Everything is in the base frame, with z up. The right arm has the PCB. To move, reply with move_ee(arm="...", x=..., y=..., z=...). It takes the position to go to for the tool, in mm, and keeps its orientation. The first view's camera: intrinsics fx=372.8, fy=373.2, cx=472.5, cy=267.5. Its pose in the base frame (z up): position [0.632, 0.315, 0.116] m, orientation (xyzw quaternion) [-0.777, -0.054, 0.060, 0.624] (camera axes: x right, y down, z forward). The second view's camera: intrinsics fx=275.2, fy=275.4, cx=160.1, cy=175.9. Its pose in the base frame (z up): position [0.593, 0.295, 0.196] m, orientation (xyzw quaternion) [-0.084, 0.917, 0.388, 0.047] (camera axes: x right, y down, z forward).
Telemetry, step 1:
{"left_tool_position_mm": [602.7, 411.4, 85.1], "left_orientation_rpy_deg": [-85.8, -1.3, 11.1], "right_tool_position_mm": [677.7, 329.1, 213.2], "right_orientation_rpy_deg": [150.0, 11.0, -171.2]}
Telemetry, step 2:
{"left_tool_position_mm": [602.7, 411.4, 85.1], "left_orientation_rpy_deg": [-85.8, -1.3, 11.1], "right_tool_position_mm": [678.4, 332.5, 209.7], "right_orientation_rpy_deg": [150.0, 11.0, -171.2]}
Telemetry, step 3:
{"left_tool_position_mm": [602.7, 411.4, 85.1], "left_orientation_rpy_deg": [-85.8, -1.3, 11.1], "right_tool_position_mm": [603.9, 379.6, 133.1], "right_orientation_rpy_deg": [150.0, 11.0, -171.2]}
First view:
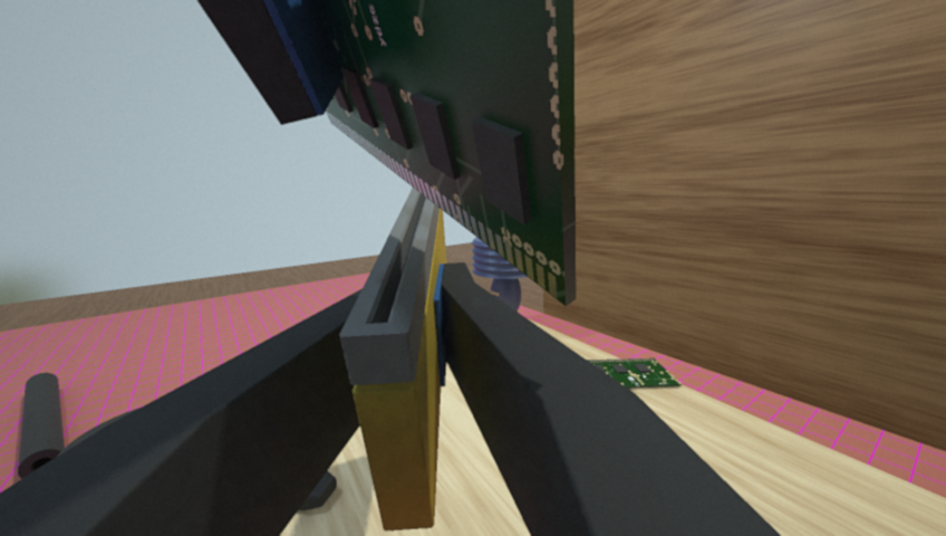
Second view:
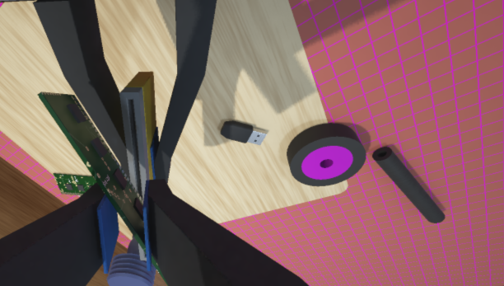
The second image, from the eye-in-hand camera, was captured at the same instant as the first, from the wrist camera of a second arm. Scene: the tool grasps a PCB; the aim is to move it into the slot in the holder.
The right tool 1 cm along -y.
move_ee(arm="right", x=603.9, y=369.6, z=133.1)
